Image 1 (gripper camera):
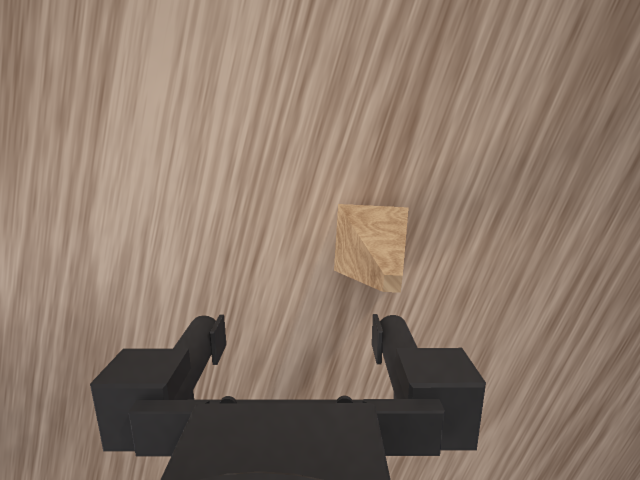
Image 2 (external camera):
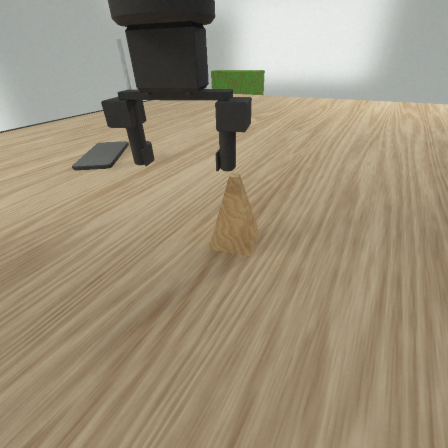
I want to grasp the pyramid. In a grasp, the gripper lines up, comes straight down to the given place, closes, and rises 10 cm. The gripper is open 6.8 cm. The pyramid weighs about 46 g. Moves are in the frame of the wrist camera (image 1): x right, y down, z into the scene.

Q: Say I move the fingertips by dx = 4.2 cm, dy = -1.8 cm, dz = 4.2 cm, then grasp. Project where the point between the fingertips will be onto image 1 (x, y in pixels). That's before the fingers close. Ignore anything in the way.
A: (376, 281)

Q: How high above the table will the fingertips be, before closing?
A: 5.0 cm

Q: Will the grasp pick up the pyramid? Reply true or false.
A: true
